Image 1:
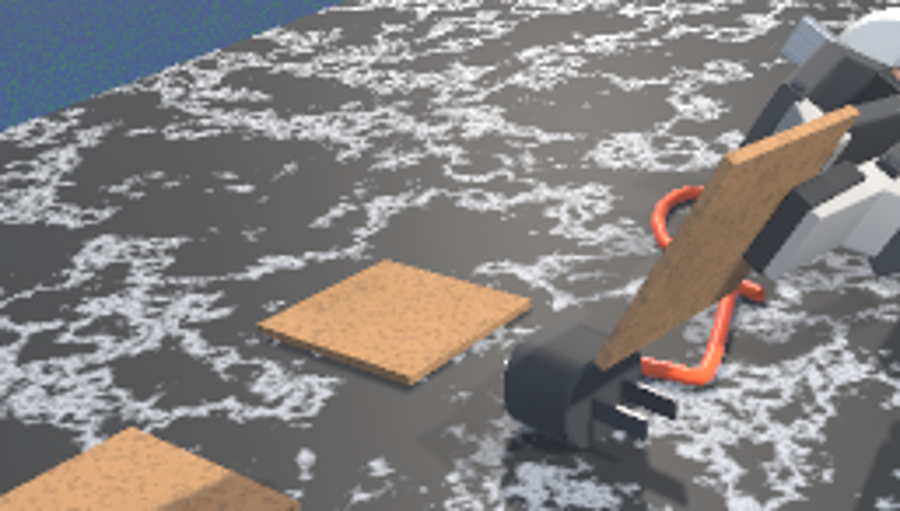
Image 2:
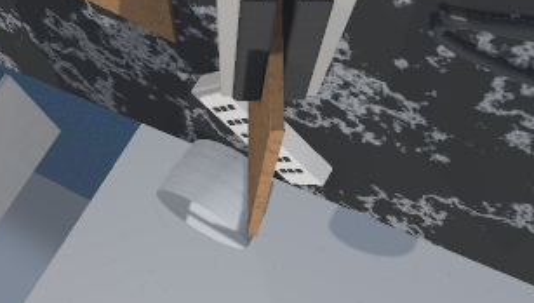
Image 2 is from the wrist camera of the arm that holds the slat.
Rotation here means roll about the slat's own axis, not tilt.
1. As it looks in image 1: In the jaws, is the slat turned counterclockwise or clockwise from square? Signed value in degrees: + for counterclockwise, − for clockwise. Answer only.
+2

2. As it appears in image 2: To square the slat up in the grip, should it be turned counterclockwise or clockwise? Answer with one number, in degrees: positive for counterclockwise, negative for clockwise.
+2

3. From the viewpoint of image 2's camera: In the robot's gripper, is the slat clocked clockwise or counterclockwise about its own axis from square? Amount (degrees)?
Clockwise, 2°
